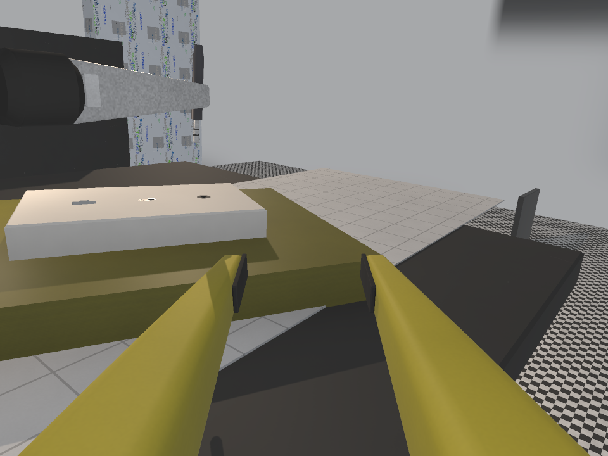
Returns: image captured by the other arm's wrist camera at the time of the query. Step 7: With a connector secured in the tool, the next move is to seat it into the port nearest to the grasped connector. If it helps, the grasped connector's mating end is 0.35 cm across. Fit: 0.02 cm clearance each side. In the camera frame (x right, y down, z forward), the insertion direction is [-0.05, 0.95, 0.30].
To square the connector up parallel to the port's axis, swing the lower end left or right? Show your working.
Lower end at x=196, y=142
50 mm back along its center line: x=198, y=55
If it were straight, that would be at x=194, y=55
The difference has a component of 4.1 px right
At about 1.78 px/mm, that's 4.1 / 1.78 = 2.3 mm
Its tail end leans asin(2.3 / 50) = 3° that way, so its lower end points left
Answer: right
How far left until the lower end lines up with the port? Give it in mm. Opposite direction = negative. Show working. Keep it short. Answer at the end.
Lower end at x=196, y=142, port at x=203, y=196
Gap along the axis ≈ 33.2 mm
Pushed straight in, it lands at x=197, y=195
Its miss has a component of 6.6 px left
Scale that way ≈ 1.62 px/mm
Offset = 6.6 / 1.62 = 4.1 mm
Answer: -4.1
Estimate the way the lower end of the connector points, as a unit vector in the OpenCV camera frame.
[-0.11, 0.93, 0.34]
